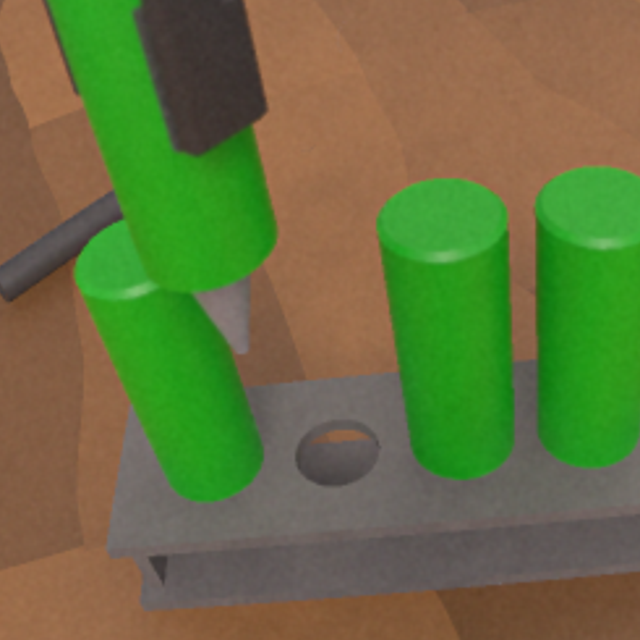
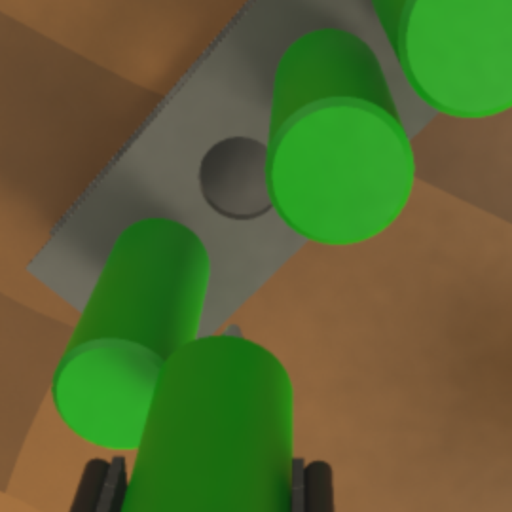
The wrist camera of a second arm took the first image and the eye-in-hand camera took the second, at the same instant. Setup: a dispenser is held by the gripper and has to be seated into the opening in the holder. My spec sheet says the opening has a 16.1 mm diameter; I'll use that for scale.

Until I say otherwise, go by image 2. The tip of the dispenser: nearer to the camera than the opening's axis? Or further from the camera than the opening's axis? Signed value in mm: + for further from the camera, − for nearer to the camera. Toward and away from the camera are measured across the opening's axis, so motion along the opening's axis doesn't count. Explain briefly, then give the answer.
Image 2: tip at [233, 330], opening at [240, 179]
Image 1: tip at [242, 348], opening at [337, 452]
Let g be the gap along the axis, d the offset away from image 2's camera, and s the offset to the right in image 2
s ≈ 2.9 mm
In image 2 it looks 23.5 mm out along the axis: 0.3 g + 0.95 d - 0.03 s = 23.5
In image 1 it looks 19.1 mm out along the axis: 0.63 g - 0.29 d - 0.72 s = 19.1
Solving: g = 39.3 mm, d = 12.4 mm
So: 12.4
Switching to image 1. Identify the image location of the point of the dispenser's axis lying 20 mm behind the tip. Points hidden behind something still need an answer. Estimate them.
[211, 250]
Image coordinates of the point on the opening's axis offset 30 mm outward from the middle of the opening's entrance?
[309, 340]
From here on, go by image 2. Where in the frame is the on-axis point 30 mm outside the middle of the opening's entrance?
[230, 235]
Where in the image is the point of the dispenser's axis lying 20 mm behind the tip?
[224, 392]
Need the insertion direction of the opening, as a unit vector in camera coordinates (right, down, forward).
[0.00, -0.54, 0.84]
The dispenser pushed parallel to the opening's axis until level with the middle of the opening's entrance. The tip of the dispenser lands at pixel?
[245, 242]
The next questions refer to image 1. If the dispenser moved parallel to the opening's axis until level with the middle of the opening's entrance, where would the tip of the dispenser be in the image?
[290, 496]
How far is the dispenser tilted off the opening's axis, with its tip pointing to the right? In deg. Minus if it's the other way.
0
